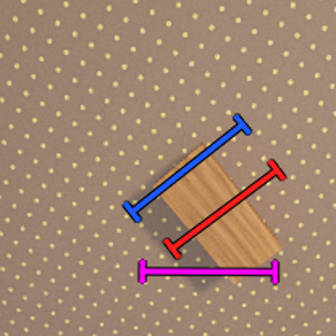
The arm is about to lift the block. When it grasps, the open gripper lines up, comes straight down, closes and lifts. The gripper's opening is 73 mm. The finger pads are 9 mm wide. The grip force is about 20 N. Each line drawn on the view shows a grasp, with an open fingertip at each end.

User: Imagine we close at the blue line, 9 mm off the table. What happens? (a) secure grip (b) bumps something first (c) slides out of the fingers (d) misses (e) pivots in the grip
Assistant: a
